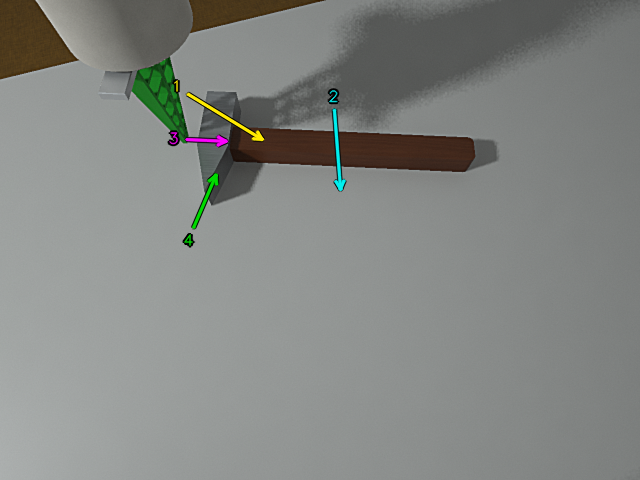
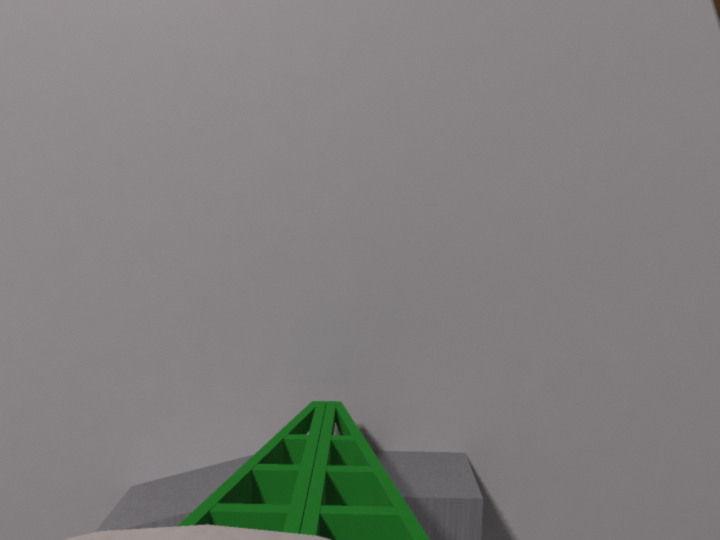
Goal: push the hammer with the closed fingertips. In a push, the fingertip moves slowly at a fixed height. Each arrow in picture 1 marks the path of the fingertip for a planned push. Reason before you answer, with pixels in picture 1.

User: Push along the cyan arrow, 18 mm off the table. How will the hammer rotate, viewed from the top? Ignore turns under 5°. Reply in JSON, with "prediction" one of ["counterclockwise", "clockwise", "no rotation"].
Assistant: Center of mass: [234, 139]
Path: [334, 110] to [340, 189]
Looking along the push, its line passes 96 mm left of the center of mass.
Pushing on the left turns it clockwise.
Answer: {"prediction": "clockwise"}
